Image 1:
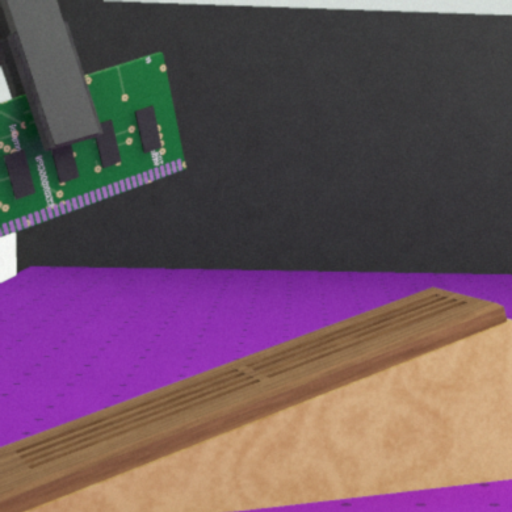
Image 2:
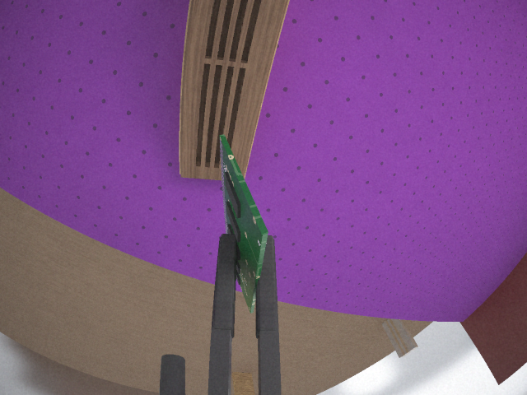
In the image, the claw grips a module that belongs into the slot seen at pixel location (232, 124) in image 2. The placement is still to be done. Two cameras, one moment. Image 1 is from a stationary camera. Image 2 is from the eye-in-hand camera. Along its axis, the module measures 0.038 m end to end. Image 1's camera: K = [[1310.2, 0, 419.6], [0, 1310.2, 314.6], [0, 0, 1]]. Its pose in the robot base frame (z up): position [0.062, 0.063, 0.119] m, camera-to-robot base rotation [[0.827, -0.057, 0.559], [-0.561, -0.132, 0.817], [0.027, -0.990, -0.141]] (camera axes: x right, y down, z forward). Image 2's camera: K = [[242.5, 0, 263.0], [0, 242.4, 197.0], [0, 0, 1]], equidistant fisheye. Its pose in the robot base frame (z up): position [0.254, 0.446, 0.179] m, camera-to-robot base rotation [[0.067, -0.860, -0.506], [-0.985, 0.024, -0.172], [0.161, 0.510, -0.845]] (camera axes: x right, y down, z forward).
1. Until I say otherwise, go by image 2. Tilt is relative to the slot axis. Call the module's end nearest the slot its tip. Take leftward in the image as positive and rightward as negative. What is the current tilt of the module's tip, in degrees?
15°
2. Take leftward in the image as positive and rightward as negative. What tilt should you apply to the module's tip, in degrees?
-15°
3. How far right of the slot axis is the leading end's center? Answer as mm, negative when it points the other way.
-3.6
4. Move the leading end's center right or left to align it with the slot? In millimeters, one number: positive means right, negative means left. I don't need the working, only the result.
+3.6
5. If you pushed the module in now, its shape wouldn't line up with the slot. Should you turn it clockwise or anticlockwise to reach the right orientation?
Turn it clockwise.
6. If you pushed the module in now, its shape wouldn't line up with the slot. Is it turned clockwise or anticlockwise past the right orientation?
It's turned anticlockwise past it.
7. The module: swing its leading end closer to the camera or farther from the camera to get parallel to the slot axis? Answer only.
farther
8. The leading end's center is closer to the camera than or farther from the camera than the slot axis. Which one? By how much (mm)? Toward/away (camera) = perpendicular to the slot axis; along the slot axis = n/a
closer, 0.1 mm
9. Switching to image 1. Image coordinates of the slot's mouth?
(148, 422)
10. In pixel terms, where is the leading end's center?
(78, 208)
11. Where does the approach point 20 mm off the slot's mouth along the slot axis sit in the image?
(129, 362)
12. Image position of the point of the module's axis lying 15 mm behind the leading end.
(66, 162)
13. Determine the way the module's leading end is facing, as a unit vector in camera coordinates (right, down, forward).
[0.10, 0.87, 0.49]
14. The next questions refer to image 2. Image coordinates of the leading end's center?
(225, 207)
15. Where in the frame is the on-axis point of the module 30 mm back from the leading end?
(248, 269)
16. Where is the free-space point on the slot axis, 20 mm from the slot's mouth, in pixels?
(232, 141)
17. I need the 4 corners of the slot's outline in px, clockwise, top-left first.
(239, 67), (246, 68), (227, 168), (223, 168)
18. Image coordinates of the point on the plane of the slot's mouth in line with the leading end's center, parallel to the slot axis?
(226, 123)
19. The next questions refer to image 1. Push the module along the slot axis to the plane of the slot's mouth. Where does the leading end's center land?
(144, 420)
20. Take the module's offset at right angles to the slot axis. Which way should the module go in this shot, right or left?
It should go right.
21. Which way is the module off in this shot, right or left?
It's off to the left.
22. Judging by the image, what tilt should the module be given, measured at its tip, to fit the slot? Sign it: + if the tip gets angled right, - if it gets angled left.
3°
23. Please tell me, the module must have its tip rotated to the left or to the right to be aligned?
To the right.
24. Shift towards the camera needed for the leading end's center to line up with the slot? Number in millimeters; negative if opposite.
+3.4
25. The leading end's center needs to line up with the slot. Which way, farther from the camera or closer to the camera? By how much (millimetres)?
closer, 3.4 mm
